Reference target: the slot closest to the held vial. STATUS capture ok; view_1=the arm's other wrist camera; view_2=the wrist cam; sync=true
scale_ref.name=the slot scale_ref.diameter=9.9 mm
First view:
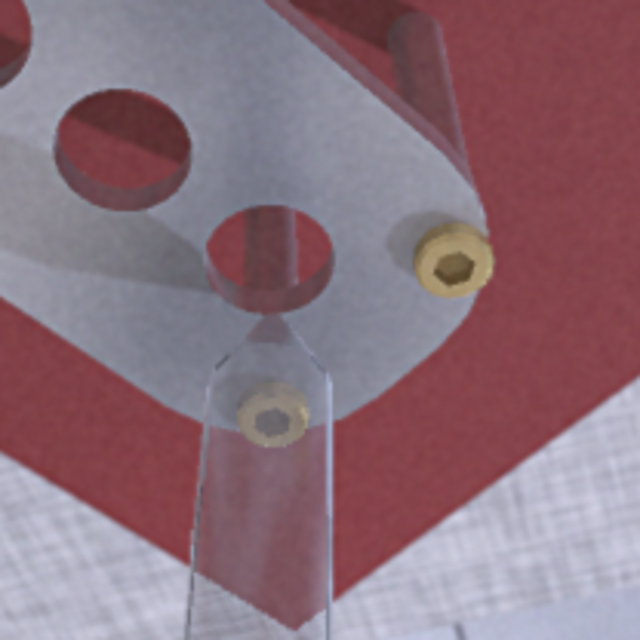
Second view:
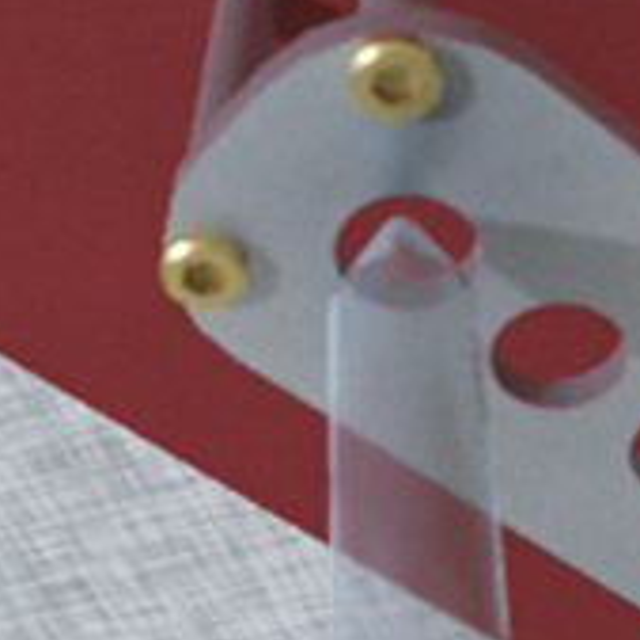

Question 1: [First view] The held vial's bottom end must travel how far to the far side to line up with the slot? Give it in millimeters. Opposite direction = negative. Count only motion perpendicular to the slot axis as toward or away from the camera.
-4.0
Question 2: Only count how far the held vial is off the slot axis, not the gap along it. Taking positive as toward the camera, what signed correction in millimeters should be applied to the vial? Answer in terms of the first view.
+4.0 mm
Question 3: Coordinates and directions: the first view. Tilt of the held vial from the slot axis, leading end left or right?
Right
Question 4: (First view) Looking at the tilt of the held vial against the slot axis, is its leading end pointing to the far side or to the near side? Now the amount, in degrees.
0°
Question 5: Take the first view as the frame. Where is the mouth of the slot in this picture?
(269, 261)
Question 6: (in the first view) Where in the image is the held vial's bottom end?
(272, 325)
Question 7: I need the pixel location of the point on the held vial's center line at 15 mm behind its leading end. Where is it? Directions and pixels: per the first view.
(266, 456)
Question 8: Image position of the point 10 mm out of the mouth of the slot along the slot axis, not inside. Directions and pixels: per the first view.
(270, 341)
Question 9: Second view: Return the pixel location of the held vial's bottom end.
(400, 231)
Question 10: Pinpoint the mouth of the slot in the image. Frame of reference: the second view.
(407, 253)
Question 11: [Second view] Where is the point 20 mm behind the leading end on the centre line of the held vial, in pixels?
(410, 446)
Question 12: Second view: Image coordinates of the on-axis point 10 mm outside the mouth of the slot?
(405, 351)
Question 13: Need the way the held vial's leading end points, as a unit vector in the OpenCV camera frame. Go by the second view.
[-0.05, -0.68, 0.73]
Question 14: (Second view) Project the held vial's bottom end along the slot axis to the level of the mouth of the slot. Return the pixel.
(401, 205)
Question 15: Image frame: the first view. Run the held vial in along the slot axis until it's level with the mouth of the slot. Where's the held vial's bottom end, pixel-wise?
(272, 304)
